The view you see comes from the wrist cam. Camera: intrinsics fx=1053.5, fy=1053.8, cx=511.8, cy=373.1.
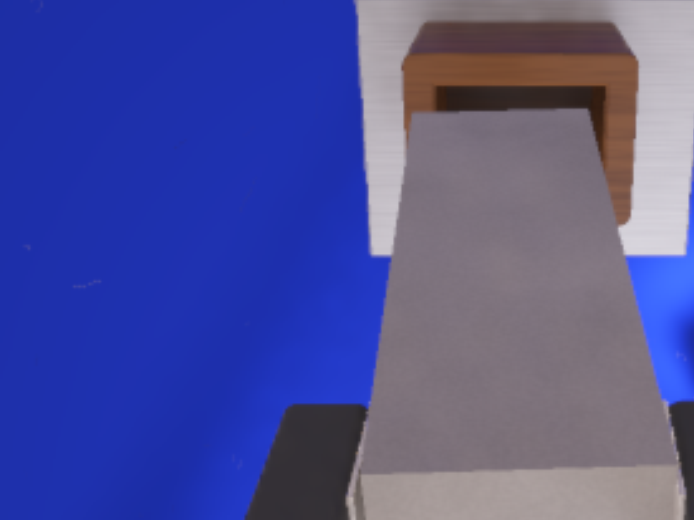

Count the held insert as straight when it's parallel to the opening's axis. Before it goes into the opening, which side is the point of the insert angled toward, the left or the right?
It's angled toward the left.

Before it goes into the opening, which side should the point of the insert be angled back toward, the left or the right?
It should be angled back toward the right.

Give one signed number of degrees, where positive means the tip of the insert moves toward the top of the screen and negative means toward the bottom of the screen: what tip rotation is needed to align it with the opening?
-8

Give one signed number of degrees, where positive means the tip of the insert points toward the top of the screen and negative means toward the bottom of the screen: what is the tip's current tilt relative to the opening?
8

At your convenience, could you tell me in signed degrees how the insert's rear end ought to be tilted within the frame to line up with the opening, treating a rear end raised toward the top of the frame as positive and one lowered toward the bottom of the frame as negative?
+8°

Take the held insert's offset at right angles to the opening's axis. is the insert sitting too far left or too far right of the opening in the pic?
too far left

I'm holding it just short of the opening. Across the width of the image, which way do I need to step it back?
To the right.

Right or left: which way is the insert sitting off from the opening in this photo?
left

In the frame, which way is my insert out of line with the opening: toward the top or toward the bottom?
top

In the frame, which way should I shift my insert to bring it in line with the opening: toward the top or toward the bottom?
bottom

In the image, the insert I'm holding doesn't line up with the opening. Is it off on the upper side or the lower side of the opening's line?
upper
